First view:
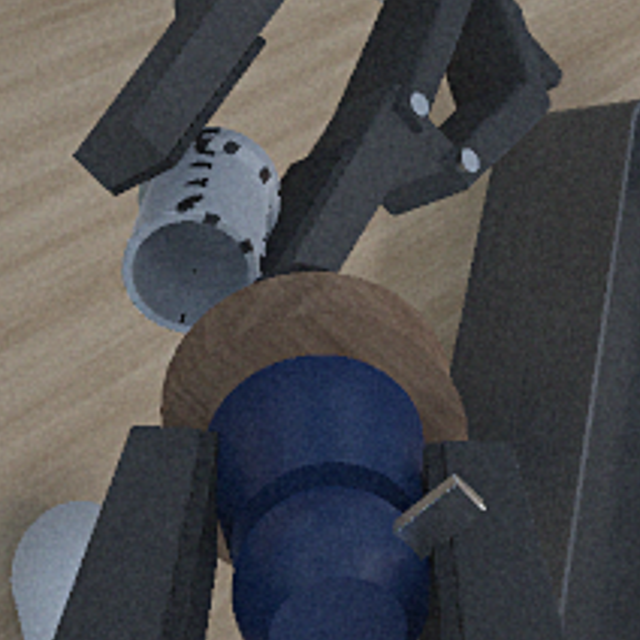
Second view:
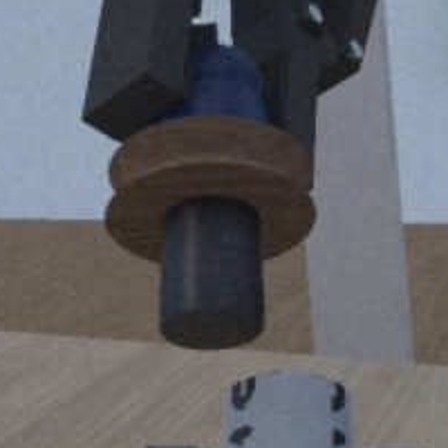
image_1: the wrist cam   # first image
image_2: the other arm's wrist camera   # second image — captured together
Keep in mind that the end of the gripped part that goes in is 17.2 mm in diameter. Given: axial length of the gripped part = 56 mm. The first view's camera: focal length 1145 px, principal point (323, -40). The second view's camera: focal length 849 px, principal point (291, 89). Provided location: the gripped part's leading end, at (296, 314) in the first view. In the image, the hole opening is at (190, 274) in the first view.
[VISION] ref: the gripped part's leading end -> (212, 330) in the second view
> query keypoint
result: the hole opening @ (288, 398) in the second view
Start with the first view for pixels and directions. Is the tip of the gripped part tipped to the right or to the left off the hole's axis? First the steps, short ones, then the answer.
Tip at (296, 314)
50 mm back along its center line: (332, 587)
If it were straight, that would be at (275, 590)
The difference has a component of 55.5 px to the right
At about 9.81 px/mm, that's 55.5 / 9.81 = 5.7 mm
Its rear end leans asin(5.7 / 50) = 7° that way, so its tip points to the left
Answer: left
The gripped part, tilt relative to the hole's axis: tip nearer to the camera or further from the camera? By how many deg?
further, 1°
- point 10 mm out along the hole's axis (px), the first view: (181, 311)
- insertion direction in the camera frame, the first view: [0.02, -0.26, 0.96]
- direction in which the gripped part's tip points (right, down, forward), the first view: [-0.10, -0.26, 0.96]
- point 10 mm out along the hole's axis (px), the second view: (288, 341)
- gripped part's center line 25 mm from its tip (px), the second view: (211, 197)
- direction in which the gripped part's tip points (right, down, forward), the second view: [0.06, 0.78, -0.62]
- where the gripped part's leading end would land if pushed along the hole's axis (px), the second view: (209, 368)
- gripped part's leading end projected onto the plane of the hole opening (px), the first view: (297, 290)
